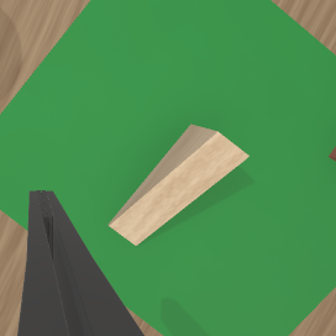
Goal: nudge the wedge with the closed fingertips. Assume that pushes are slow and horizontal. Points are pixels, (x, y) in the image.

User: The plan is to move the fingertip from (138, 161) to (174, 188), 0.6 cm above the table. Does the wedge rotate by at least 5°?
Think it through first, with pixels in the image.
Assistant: In the image, it goes mostly right.
The center of mass is at (182, 175). Projected to the push's height, it's at (177, 172).
The push's line passes below the center of mass.
Pushing right, below the center of mass, turns it counterclockwise.
Answer: Yes.
